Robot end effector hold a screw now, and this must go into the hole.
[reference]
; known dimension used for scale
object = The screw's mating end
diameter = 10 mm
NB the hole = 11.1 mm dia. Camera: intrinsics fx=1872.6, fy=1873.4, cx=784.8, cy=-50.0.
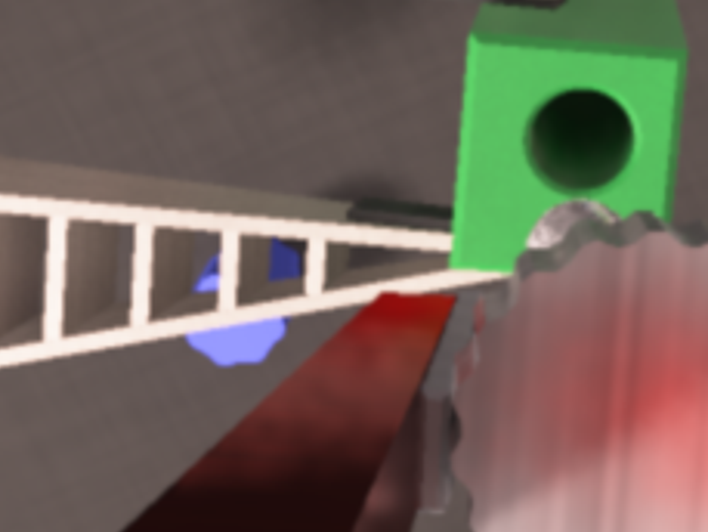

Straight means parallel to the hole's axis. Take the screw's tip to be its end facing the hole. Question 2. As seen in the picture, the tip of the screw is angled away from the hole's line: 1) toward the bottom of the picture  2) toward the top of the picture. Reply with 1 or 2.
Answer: 1
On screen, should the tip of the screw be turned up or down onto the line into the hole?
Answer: up
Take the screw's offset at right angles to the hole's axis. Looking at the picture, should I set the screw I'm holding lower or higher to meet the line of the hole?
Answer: higher
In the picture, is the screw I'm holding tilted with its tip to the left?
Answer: Yes
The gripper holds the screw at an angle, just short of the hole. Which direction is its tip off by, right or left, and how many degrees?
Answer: Left, 5 degrees
